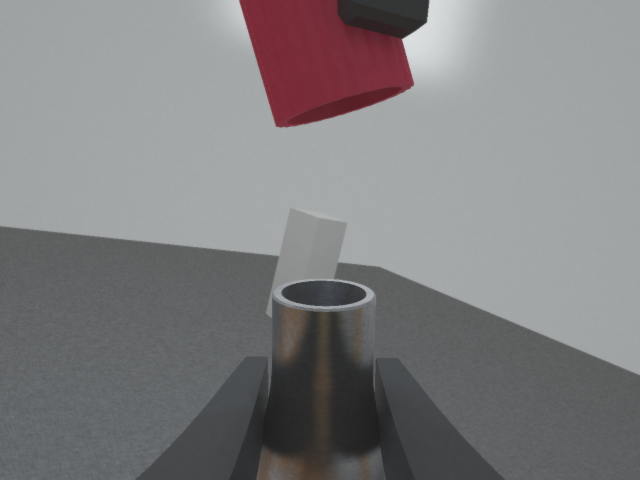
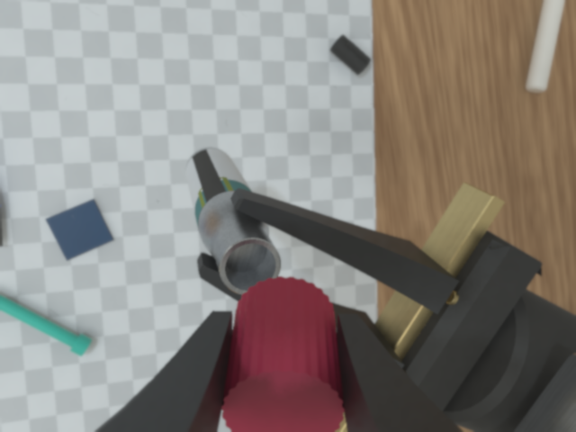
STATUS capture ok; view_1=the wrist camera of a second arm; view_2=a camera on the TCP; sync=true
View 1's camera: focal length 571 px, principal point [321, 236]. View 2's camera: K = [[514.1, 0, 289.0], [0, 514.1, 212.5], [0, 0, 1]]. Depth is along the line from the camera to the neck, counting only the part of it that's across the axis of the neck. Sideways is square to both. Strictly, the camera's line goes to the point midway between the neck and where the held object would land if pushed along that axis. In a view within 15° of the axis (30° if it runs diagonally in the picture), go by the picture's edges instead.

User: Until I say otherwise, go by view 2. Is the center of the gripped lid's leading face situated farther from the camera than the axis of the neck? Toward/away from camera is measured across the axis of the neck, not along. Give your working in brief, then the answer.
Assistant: View 2: leading end at [284, 315], neck at [250, 267]
View 1: leading end at [344, 106], neck at [323, 292]
Let g be the gap along the axis, d the offset away from view 2's camera, and s the offset to the right in view 2
s ≈ 3.0 mm
In view 2 it looks 13.7 mm out along the axis: 0.44 g + 0.9 d - 0.02 s = 13.7
In view 1 it looks 30.3 mm out along the axis: 0.95 g - 0.23 d - 0.19 s = 30.3
Solving: g = 32.4 mm, d = -0.5 mm
So: No
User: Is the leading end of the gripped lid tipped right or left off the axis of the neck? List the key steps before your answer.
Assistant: Leading end at [284, 315]
20 mm back along its center line: [283, 382]
If it were straight, that would be at [308, 365]
The difference has a component of 29.7 px left
At about 4.99 px/mm, that's 29.7 / 4.99 = 6.0 mm
Its back end leans asin(6.0 / 20) = 17° that way, so its leading end points right
So: Right
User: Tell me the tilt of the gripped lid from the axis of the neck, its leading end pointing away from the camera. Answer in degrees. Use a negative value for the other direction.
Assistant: -6
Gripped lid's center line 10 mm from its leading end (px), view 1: [327, 46]
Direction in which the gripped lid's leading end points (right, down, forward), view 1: [0.28, 0.96, 0.09]
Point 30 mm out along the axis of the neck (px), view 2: [272, 318]
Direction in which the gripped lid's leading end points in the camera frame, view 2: [0.01, -0.51, 0.86]
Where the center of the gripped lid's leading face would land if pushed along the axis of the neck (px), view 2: [259, 261]
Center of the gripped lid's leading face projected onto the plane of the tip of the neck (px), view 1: [339, 295]
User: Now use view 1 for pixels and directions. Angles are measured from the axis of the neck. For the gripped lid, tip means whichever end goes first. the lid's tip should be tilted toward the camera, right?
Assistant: no
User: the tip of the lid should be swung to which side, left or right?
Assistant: left
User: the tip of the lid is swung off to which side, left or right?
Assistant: right
